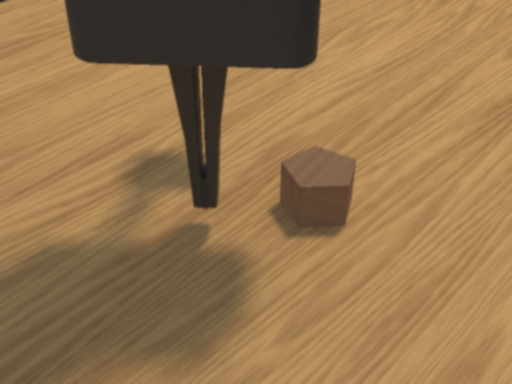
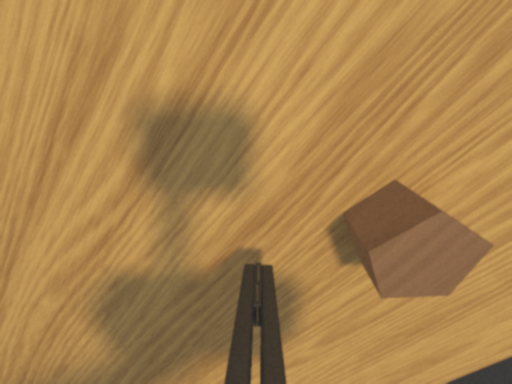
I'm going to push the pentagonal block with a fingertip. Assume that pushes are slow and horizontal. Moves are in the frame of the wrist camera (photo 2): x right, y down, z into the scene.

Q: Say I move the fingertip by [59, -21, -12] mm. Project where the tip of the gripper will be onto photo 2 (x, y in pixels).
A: [395, 234]

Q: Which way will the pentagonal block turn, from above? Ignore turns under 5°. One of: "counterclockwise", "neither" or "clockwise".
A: clockwise
